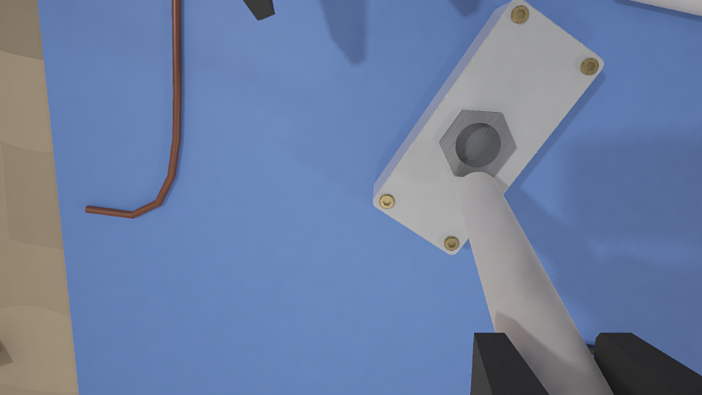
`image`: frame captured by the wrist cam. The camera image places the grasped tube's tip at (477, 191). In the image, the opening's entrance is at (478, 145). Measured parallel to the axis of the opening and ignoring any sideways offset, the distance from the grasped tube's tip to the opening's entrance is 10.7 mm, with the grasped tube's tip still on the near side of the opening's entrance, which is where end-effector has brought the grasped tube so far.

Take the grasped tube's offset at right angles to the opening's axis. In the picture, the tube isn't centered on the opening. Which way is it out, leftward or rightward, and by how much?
Leftward, 1 mm
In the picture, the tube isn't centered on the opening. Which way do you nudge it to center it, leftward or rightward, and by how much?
Rightward, 1 mm
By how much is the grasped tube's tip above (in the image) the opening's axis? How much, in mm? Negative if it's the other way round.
-17
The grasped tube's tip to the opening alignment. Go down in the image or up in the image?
up
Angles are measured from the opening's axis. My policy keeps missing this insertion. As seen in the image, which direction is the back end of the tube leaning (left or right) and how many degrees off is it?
Left, 3 degrees
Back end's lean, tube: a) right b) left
b
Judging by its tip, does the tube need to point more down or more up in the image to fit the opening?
down
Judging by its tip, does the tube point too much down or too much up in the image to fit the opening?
up
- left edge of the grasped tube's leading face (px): (456, 190)
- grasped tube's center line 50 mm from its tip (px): (500, 249)
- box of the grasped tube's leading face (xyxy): [456, 171, 498, 209]
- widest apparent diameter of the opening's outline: 47 px
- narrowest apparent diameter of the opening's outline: 43 px
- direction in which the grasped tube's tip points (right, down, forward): [0.10, -0.36, 0.93]
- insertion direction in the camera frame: [0.04, -0.27, 0.96]
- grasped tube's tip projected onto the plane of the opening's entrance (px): (471, 184)
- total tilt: 7 degrees
